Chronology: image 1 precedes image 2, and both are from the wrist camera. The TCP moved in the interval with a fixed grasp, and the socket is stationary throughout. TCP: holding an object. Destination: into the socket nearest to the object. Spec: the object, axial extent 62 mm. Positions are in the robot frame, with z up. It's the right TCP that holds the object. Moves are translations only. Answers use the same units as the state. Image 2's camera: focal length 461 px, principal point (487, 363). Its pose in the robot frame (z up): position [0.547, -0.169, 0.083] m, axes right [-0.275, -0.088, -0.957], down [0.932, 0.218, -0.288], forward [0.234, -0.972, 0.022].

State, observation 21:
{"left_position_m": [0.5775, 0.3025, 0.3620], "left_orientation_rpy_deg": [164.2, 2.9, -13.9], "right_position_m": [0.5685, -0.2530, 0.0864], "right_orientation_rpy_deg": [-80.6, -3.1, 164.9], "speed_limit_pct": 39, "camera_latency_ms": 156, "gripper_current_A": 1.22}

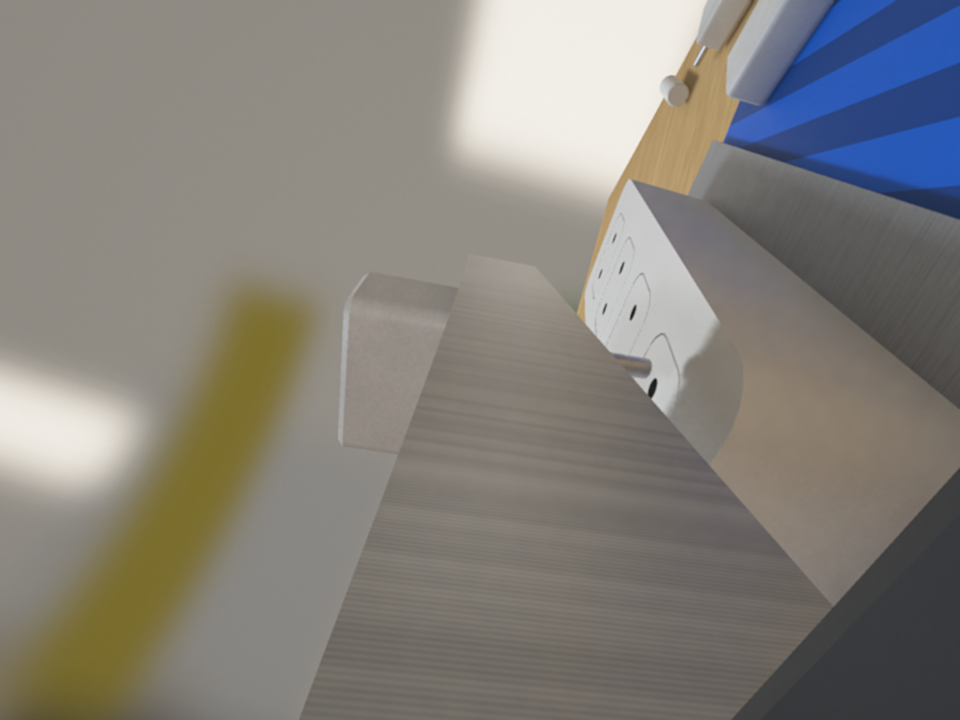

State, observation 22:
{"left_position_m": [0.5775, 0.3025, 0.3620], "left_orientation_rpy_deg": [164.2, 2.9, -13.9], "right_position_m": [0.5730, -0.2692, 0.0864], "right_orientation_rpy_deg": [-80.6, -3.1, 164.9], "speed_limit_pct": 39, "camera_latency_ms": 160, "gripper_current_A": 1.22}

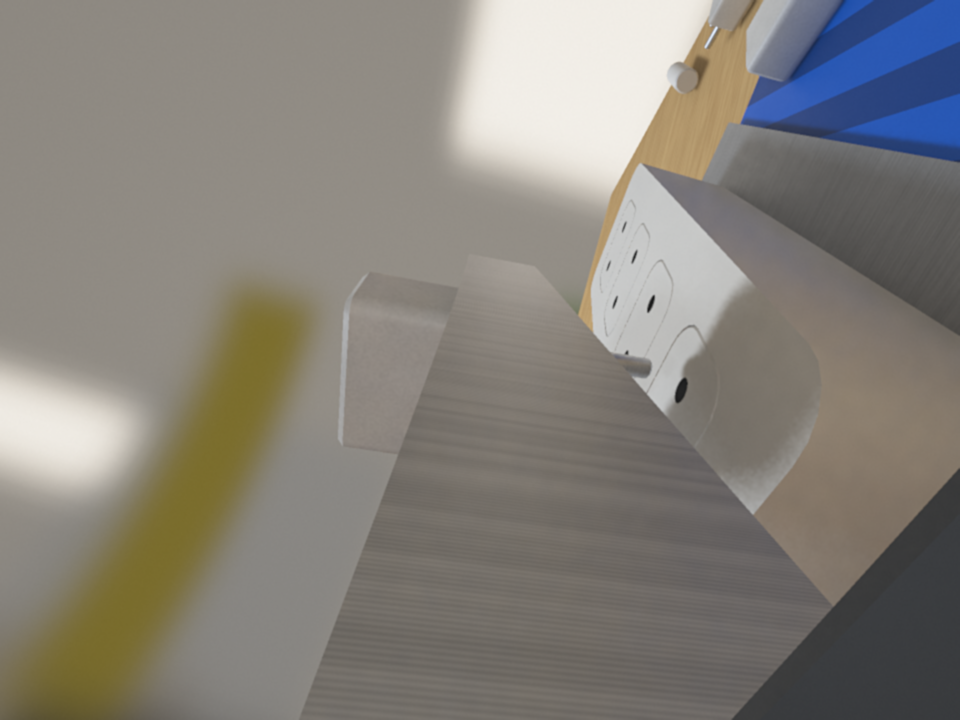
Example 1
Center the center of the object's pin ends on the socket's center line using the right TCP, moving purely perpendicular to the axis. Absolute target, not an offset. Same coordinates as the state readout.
[0.5745, -0.2649, 0.0864]
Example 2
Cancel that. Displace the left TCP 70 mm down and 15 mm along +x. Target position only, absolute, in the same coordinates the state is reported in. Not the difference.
[0.5925, 0.3025, 0.2920]
